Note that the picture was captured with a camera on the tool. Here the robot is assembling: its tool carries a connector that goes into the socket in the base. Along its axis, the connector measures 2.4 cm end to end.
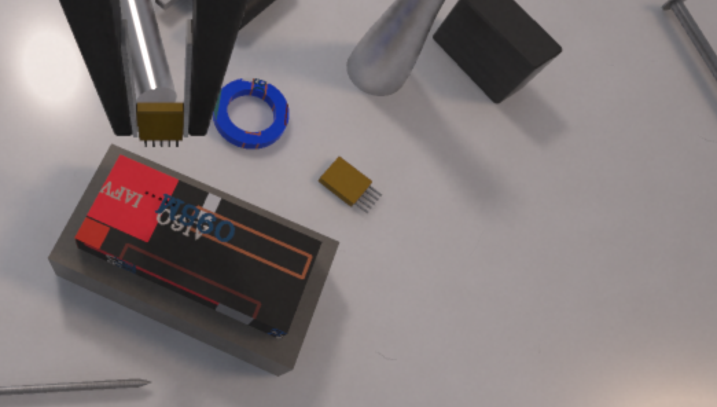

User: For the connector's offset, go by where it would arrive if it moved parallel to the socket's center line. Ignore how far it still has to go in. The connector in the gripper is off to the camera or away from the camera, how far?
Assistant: Away from the camera, 12.5 mm.
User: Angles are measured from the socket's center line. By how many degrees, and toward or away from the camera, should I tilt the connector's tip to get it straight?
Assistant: 2 degrees, toward the camera.
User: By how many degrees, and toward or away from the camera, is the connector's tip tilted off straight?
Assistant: 2 degrees, away from the camera.
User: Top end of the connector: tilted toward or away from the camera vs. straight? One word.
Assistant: toward
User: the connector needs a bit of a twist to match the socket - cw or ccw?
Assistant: cw
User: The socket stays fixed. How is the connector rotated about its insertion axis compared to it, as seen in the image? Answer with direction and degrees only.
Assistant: counterclockwise 24 degrees
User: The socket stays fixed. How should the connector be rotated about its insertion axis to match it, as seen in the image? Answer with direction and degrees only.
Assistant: clockwise 24 degrees
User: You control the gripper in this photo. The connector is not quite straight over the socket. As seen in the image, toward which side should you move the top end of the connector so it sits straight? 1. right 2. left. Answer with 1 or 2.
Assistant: 1
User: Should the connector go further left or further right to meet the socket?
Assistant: right
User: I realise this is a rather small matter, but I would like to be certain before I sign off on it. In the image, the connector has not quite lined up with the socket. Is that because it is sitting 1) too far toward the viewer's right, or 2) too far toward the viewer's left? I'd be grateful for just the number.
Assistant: 2
